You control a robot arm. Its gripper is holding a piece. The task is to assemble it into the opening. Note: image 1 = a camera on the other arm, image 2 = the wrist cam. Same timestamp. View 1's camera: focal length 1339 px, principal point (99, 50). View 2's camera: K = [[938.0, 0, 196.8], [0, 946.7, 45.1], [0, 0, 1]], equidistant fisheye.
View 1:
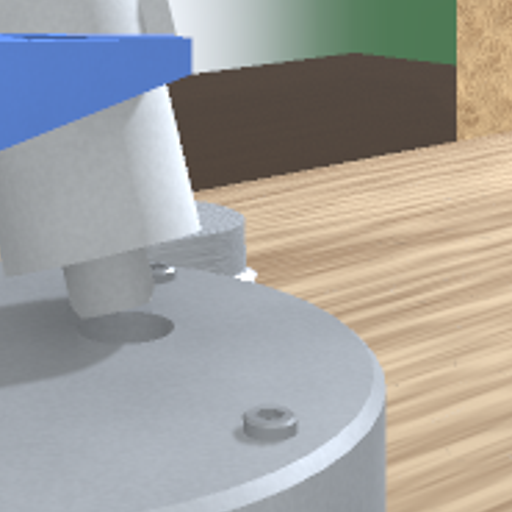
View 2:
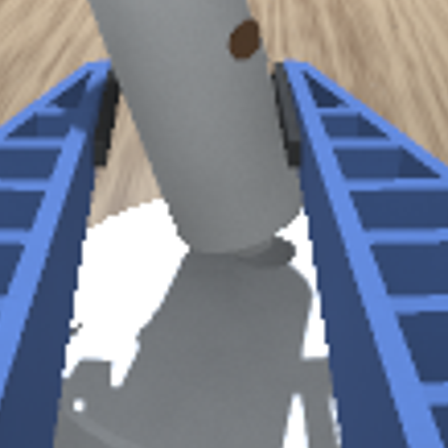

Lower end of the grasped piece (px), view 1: (116, 309)
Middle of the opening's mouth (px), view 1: (125, 327)
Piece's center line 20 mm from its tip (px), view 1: (81, 159)
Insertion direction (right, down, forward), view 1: [0.03, 0.99, 0.12]
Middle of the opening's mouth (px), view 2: (264, 250)
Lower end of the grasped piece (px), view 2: (251, 242)
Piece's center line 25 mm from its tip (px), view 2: (214, 133)
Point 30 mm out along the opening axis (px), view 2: (269, 111)
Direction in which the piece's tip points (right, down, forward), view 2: [0.31, 0.89, 0.34]
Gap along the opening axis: 1.6 mm
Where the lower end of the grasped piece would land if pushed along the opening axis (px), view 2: (251, 248)
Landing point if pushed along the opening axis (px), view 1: (116, 321)
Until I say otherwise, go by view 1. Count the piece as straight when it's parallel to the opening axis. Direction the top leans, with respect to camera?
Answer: Away from the camera.
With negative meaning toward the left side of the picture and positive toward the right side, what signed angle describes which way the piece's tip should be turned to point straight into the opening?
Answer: -11.6°
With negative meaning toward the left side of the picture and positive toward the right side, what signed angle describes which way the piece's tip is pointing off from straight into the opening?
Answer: +11.6°
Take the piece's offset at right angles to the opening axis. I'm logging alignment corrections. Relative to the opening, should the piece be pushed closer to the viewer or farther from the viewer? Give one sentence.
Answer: It should be pushed closer to the viewer.
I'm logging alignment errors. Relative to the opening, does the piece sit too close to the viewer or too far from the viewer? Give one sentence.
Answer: It sits too far from the viewer.
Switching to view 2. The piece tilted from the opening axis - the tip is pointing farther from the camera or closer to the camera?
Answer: Farther
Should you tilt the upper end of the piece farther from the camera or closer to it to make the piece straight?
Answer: farther
